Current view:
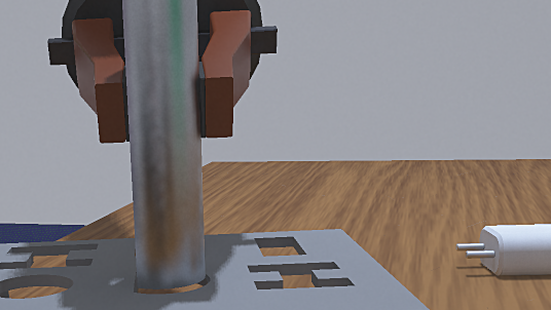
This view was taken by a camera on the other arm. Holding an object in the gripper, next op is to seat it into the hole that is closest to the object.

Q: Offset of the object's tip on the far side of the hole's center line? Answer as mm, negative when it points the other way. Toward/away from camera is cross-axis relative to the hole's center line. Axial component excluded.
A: 0

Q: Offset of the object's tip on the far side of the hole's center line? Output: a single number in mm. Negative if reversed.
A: 0

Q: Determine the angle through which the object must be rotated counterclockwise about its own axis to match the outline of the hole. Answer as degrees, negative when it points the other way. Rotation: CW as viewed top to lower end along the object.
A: 0

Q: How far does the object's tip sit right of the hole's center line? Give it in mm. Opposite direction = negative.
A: 0
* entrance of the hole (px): (163, 280)
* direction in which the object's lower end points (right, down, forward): [0.05, 0.97, 0.25]
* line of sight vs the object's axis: 75°
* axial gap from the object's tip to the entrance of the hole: 1 mm
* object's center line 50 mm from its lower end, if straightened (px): (156, 138)
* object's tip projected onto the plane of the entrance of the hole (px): (162, 280)
